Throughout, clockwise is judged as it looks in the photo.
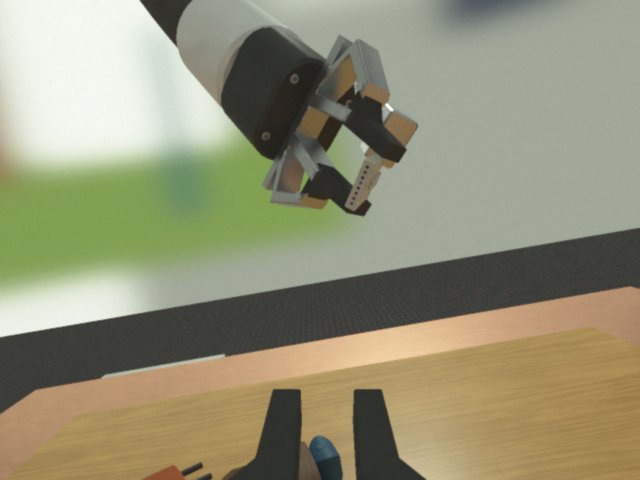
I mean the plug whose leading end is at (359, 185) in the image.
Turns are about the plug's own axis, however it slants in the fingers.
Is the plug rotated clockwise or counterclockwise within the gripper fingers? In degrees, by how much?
8° counterclockwise
